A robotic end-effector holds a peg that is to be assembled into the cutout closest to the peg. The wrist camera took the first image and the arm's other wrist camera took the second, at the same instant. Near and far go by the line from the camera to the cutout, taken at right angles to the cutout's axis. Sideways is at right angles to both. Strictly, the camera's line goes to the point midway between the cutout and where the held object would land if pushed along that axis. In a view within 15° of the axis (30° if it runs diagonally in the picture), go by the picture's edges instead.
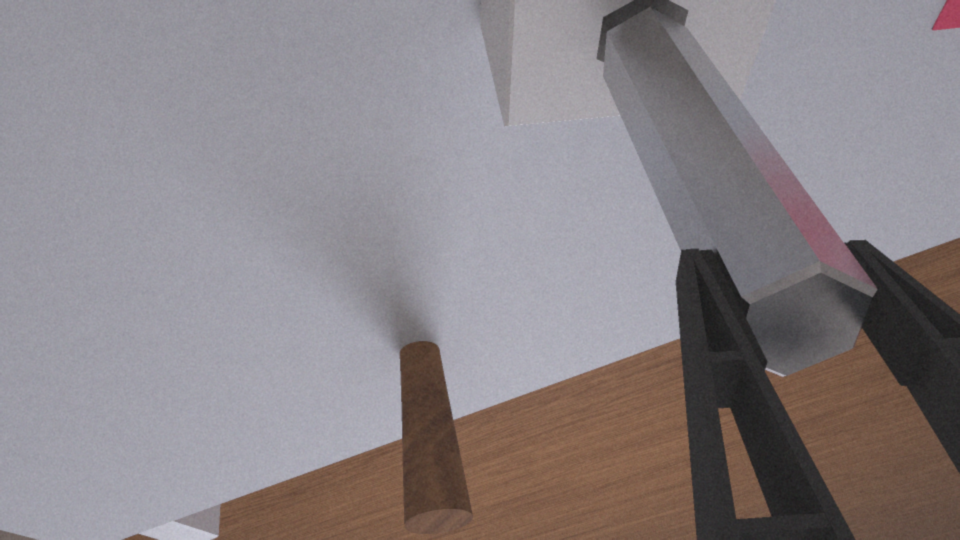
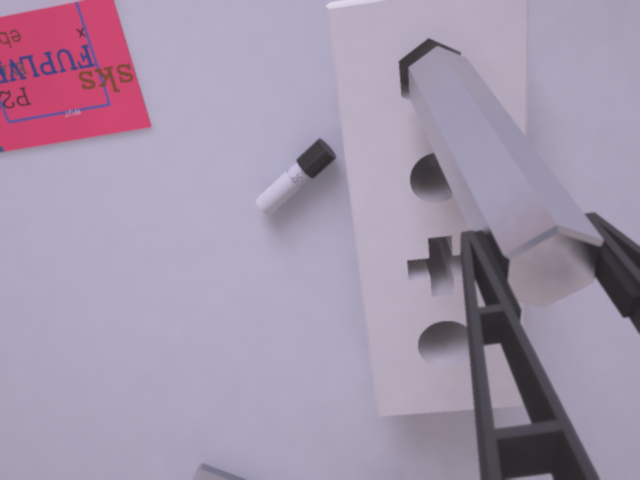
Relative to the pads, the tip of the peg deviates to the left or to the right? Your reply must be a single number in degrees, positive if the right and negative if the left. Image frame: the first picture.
0
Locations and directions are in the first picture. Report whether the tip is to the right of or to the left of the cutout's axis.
left
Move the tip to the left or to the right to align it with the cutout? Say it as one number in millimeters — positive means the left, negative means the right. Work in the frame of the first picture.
-1.0
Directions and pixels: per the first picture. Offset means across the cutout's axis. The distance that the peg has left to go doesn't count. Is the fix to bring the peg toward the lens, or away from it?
Away from the lens, 0.7 mm.
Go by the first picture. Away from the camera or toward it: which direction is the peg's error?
Toward the camera.
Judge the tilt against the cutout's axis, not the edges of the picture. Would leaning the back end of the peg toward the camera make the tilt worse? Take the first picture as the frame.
Yes
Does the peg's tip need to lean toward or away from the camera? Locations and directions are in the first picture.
It needs to lean toward the camera.
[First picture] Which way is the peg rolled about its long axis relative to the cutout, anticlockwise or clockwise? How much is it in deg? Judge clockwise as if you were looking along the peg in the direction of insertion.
0°
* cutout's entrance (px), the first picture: (641, 35)
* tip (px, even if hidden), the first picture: (643, 51)
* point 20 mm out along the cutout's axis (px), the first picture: (665, 89)
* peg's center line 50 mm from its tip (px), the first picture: (706, 159)
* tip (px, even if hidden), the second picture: (436, 77)
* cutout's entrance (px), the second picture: (430, 75)
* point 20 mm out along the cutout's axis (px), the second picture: (439, 84)
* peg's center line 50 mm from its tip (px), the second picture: (482, 154)
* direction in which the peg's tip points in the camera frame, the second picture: [-0.06, -0.62, 0.78]
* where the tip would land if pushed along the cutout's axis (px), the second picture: (434, 74)
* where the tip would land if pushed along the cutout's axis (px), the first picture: (636, 35)
